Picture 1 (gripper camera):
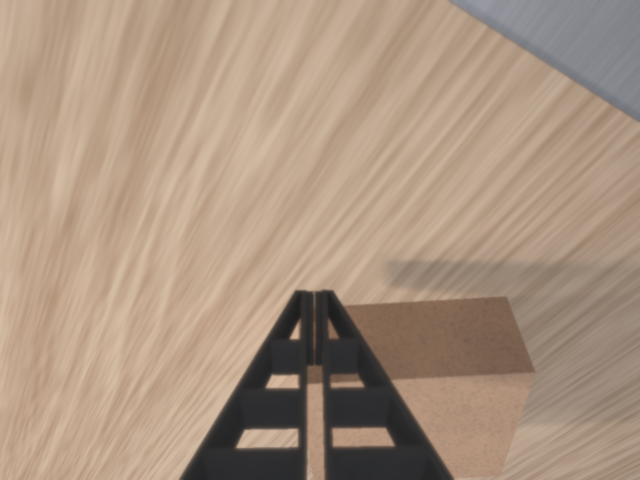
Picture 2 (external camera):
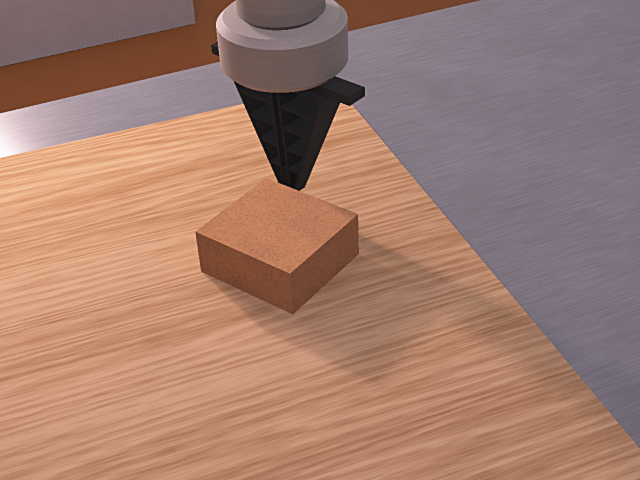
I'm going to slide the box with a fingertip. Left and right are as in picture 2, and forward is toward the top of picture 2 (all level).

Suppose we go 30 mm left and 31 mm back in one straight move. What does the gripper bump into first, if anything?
The box
